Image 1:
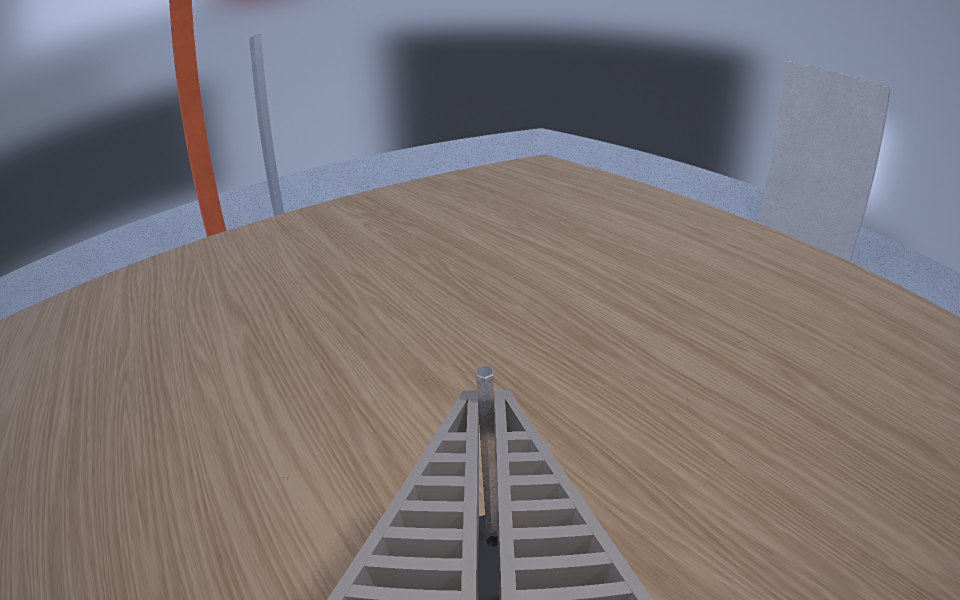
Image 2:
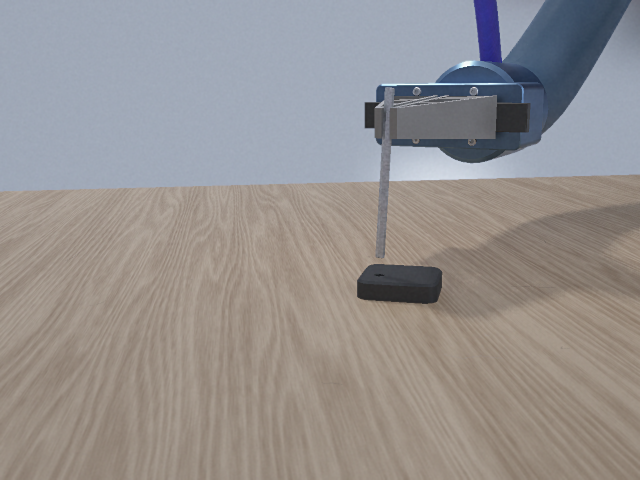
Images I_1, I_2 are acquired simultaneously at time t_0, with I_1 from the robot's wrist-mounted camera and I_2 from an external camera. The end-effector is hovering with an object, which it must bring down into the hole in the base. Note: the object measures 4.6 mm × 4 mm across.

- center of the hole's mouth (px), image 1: (492, 540)
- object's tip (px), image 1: (491, 528)
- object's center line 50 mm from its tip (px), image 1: (488, 452)
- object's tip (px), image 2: (379, 257)
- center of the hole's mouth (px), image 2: (379, 274)
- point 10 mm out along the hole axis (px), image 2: (379, 255)
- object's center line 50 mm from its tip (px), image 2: (385, 156)
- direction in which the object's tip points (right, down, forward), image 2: [-0.04, 0.99, 0.16]
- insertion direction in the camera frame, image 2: [0.01, 0.98, 0.21]
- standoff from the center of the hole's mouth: 9 mm
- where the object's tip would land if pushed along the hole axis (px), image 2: (379, 275)
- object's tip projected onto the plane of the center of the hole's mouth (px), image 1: (491, 539)

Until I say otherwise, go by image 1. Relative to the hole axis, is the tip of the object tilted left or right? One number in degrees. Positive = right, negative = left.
1

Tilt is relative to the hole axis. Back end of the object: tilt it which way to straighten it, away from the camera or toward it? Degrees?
Away from the camera, 4°

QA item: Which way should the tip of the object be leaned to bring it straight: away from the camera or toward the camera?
The tip should be leaned 4° toward the camera.

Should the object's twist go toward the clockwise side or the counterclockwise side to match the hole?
counterclockwise

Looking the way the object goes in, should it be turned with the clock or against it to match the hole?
Against it

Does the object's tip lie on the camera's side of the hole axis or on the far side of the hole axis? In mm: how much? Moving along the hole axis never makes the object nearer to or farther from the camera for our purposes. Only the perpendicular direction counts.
far side, 1 mm
